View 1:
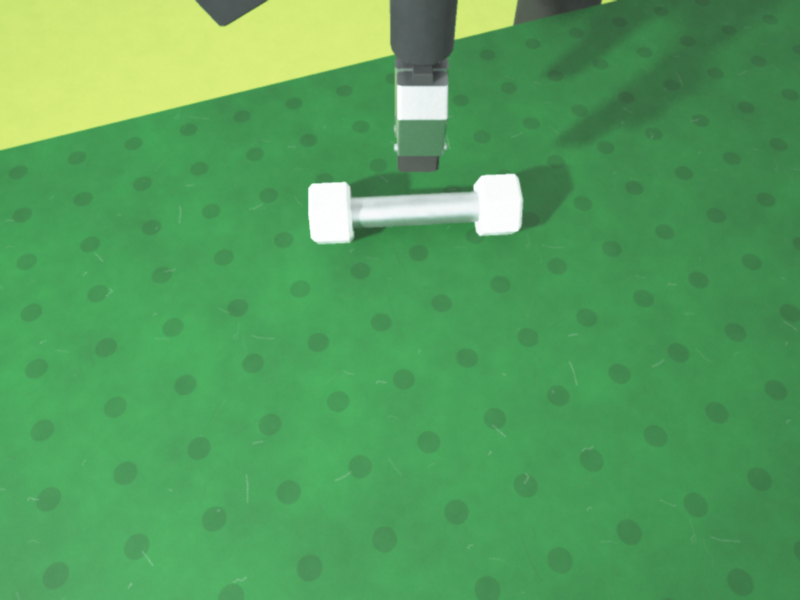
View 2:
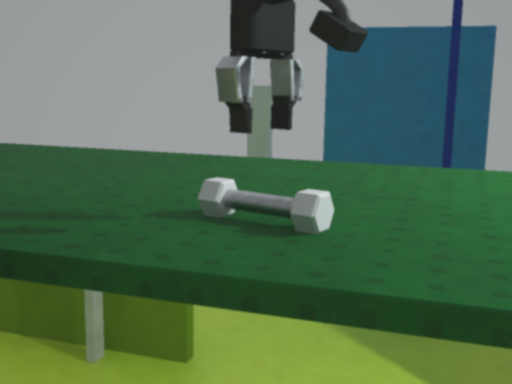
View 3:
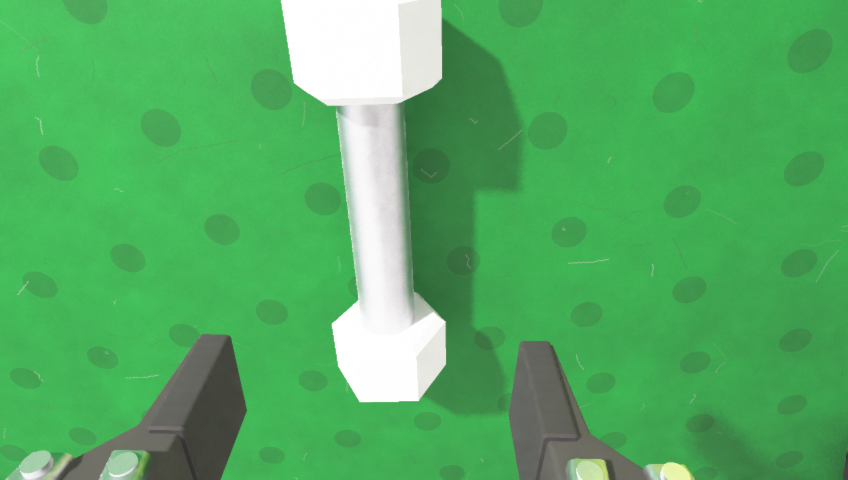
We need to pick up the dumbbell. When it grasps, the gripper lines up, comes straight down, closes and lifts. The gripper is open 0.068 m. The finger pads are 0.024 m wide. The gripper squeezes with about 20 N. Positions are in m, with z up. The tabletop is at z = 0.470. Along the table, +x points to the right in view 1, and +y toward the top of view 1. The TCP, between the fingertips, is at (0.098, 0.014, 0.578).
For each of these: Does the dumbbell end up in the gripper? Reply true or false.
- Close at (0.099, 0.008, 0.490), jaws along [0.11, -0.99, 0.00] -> true
